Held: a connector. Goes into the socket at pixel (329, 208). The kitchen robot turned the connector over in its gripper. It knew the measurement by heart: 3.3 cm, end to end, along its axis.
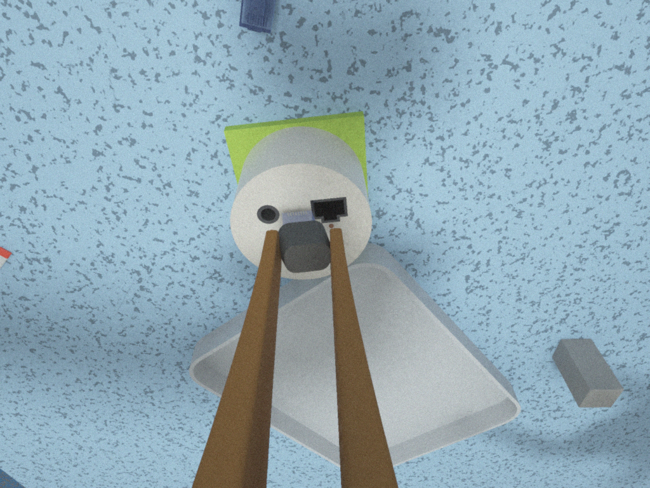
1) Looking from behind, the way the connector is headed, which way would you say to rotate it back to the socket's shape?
Counterclockwise.
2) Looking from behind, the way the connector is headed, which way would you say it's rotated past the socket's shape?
Clockwise.
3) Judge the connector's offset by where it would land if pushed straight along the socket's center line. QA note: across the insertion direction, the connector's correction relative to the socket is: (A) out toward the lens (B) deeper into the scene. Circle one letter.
A
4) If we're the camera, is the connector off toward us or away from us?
away from us
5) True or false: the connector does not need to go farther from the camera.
True
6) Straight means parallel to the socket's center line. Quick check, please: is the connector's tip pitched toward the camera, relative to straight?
No
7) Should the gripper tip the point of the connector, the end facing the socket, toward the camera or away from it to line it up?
Toward the camera
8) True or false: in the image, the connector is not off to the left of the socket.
False
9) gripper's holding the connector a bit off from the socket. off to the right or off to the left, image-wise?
to the left
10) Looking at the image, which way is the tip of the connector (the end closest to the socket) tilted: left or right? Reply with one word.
left
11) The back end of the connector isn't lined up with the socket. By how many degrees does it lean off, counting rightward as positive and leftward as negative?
+8°
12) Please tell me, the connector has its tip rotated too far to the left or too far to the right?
Too far to the left.
